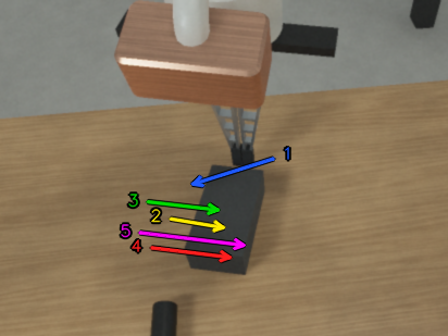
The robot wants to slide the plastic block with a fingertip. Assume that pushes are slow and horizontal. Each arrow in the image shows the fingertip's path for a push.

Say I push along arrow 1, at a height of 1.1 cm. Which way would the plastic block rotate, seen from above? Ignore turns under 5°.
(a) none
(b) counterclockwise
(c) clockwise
b
